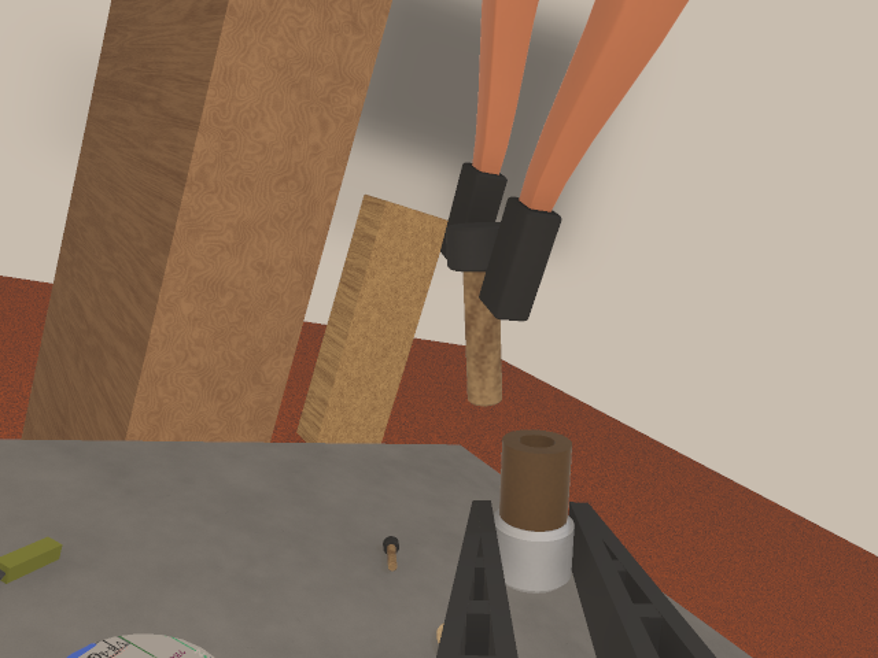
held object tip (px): [485, 400]
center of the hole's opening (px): [536, 441]
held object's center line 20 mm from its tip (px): [482, 307]
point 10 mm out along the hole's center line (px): [539, 395]
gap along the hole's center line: 8.1 mm
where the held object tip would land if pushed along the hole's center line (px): [483, 437]
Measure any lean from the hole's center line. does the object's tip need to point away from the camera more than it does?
no
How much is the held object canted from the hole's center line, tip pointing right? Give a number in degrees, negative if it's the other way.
3
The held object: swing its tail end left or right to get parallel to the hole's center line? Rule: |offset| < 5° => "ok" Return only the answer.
ok
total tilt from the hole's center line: 5°
